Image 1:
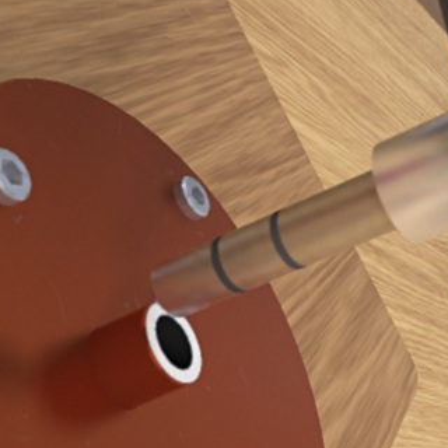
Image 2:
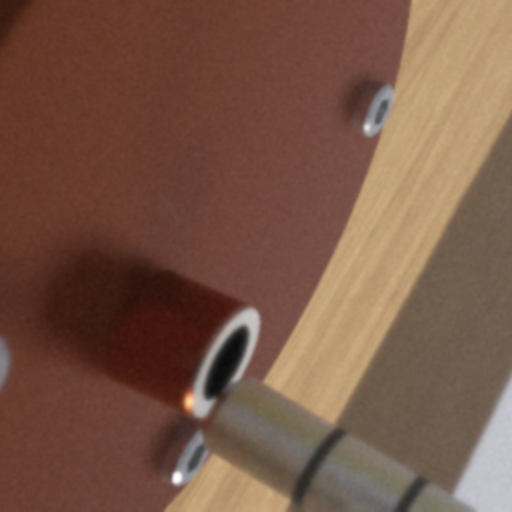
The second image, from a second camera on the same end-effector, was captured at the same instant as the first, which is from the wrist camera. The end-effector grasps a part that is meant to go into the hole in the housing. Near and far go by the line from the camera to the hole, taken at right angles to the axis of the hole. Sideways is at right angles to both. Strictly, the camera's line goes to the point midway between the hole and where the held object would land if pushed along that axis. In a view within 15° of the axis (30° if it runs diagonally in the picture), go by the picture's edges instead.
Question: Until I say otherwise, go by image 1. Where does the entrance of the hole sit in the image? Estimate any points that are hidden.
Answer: (174, 342)
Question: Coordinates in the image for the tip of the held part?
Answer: (164, 292)
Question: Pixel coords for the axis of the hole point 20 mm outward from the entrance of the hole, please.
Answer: (327, 273)
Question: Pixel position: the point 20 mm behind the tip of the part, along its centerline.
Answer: (316, 228)
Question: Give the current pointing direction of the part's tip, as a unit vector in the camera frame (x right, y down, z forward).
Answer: [-0.87, 0.32, 0.39]
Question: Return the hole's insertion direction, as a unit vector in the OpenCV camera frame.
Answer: [-0.88, 0.37, 0.28]
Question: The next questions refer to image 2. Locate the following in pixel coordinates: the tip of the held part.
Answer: (220, 406)
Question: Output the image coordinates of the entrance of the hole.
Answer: (226, 362)
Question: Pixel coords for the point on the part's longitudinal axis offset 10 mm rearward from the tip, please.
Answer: (326, 470)
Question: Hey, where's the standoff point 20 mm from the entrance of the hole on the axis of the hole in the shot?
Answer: (441, 458)
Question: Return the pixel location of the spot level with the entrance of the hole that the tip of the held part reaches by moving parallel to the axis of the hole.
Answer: (187, 391)
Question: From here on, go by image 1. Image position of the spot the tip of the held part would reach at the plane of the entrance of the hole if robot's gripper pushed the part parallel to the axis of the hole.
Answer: (142, 303)
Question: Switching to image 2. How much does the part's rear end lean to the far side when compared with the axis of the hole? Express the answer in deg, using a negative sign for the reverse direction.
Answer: 3
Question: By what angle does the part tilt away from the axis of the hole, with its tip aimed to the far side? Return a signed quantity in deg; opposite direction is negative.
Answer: -3
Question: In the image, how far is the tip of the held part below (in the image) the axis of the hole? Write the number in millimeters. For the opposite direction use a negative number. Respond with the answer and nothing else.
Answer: 3.3
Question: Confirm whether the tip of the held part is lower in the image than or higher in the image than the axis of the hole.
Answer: Lower
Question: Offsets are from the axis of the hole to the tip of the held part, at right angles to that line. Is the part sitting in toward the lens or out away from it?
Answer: in
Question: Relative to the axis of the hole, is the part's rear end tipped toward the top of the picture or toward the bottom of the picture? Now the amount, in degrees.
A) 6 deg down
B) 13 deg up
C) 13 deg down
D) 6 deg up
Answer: A
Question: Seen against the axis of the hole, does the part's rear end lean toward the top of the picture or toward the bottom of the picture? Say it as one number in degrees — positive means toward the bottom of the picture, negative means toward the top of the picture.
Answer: 6
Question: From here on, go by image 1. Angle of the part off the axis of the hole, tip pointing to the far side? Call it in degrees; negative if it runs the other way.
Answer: 6
